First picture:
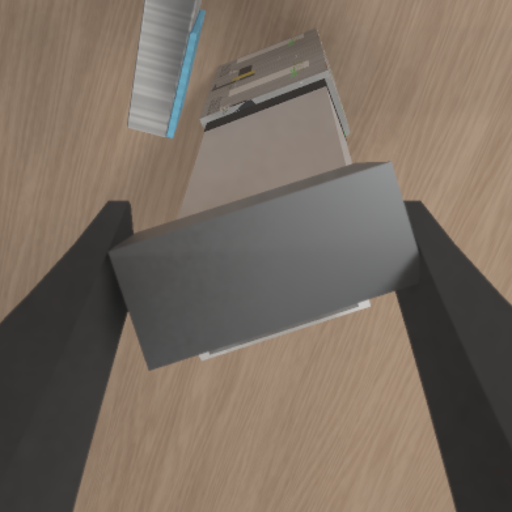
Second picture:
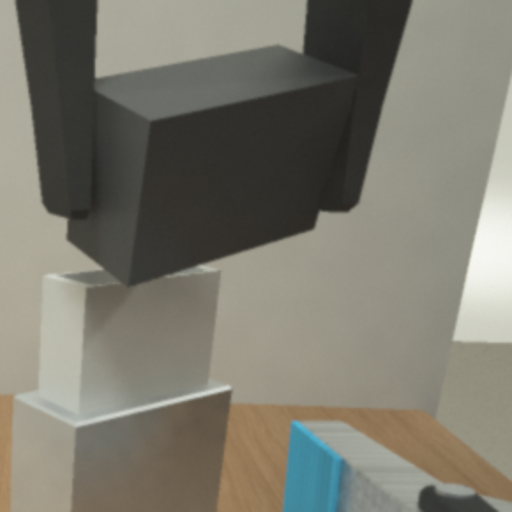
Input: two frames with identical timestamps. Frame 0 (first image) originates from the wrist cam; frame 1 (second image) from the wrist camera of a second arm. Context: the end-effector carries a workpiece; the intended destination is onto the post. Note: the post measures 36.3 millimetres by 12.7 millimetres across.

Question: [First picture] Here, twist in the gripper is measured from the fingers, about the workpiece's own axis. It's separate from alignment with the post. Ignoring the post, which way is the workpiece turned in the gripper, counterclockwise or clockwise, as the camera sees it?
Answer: It's turned counterclockwise in the gripper.
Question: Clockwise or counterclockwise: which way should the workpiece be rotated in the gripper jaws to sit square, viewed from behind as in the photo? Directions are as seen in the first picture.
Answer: Clockwise
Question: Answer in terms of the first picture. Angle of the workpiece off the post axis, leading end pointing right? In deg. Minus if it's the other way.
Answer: -4
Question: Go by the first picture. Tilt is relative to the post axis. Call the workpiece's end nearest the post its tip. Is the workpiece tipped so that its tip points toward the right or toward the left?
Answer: Its tip points toward the left.
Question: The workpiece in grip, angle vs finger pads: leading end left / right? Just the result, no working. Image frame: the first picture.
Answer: left
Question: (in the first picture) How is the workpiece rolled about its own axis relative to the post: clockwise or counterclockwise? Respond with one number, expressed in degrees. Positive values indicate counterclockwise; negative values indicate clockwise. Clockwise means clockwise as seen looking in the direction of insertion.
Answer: -4
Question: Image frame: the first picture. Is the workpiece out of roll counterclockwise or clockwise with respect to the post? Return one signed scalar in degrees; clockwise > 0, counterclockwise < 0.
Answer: 4
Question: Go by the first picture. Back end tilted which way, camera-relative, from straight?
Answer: Toward the camera.
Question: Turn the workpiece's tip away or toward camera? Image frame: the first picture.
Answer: toward
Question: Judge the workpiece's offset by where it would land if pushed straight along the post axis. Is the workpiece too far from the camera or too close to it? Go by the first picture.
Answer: Too close to the camera, by 18.2 mm.
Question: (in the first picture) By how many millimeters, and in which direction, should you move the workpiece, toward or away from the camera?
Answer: 18.2 mm away from the camera
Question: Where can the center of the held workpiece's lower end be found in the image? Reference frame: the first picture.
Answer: (258, 246)
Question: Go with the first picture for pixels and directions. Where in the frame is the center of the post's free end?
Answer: (273, 308)
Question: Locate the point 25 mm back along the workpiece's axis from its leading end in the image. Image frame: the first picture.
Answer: (269, 264)
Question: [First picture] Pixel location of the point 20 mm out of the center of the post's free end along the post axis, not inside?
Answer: (272, 366)
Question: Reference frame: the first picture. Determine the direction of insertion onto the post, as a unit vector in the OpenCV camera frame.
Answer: [0.02, -0.41, 0.91]
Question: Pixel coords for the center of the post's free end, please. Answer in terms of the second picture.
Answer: (134, 272)
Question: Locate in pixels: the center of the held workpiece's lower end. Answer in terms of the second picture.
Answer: (192, 235)
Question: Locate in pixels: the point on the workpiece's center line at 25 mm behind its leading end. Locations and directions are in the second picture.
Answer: (219, 90)
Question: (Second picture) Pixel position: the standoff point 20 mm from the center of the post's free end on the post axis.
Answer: (143, 167)
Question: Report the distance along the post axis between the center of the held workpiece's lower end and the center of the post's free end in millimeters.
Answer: 9.8 mm
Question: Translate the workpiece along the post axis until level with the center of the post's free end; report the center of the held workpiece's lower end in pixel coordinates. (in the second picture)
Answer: (186, 291)
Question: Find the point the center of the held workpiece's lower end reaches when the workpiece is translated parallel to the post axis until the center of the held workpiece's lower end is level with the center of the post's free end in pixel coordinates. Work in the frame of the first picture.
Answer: (260, 223)
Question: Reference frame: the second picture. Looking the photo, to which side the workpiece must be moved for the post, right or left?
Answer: Left
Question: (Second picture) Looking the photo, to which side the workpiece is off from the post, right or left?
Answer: Right
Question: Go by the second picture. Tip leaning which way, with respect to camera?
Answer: Away from the camera.
